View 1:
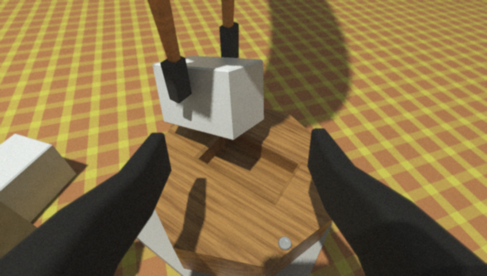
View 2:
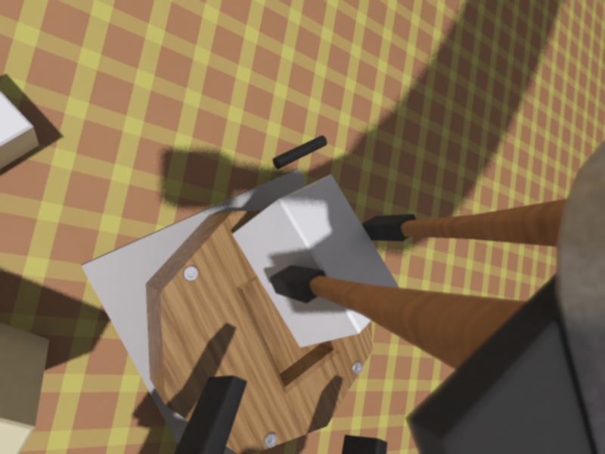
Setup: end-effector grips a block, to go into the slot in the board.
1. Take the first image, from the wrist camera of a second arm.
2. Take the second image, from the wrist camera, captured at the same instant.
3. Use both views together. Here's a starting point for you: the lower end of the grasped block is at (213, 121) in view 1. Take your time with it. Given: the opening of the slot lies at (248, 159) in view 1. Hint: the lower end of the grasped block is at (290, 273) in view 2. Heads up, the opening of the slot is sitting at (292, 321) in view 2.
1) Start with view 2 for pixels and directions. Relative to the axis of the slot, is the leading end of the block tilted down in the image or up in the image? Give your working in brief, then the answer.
Leading end at (290, 273)
30 mm back along its center line: (334, 252)
If it were straight, that would be at (330, 280)
The difference has a component of 29.4 px up in the image
At about 2.66 px/mm, that's 29.4 / 2.66 = 11.1 mm
Its tail end leans asin(11.1 / 30) = 22° that way, so its leading end points down in the image
Answer: down
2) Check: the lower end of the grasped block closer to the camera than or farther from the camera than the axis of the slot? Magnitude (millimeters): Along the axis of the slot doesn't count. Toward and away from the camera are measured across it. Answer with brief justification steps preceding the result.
View 2: leading end at (290, 273), slot at (292, 321)
View 1: leading end at (213, 121), slot at (248, 159)
Let g be the gap along the axis, d the offset away from view 2's camera, and s the offset downward in view 2
s ≈ -20.5 mm
In view 2 it looks -8.1 mm out along the axis: 0.53 g + 0.84 d + 0.08 s = -8.1
In view 1 it looks -23.3 mm across the axis (right is positive): 0.96 d + 0.29 s = -23.3
Solving: g = 16.5 mm, d = -18.1 mm
Answer: closer, 18.1 mm
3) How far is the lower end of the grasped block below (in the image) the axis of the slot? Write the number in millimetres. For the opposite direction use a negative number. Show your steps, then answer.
Leading end at (290, 273), slot at (292, 321)
Gap along the axis ≈ 16.9 mm
Pushed straight in, it lands at (272, 270)
Its miss has a component of 43.5 px up in the image
Scale that way ≈ 2.12 px/mm
Offset = 43.5 / 2.12 = 20.5 mm
Answer: -20.5
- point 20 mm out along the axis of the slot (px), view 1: (250, 137)
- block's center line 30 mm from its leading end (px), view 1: (208, 72)
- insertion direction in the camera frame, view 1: [-0.03, 0.68, 0.74]
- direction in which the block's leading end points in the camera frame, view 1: [0.04, 0.90, 0.44]
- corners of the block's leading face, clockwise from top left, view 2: (234, 235), (282, 211), (339, 307), (299, 344)
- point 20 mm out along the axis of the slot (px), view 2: (314, 330)
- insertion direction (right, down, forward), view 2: [-0.52, 0.02, 0.85]
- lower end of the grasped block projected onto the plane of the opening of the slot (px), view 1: (214, 139)
